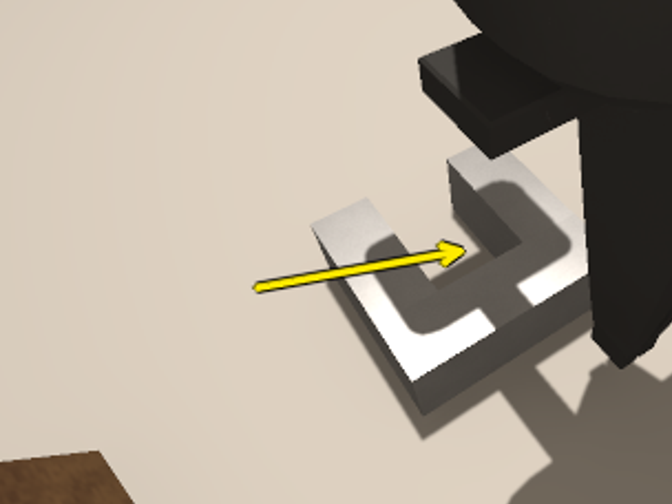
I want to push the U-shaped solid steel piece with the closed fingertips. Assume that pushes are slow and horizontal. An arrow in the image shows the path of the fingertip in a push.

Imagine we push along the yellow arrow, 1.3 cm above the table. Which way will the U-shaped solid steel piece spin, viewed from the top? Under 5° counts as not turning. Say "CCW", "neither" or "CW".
CW
